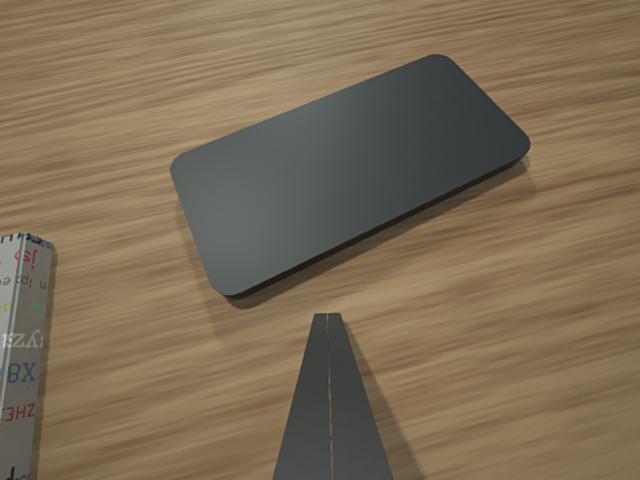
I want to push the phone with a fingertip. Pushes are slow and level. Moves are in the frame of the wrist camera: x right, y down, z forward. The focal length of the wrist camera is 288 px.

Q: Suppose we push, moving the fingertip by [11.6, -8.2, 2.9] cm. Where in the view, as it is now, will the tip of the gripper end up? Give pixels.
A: [569, 128]

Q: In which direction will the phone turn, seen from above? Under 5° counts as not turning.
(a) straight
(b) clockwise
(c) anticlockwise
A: a
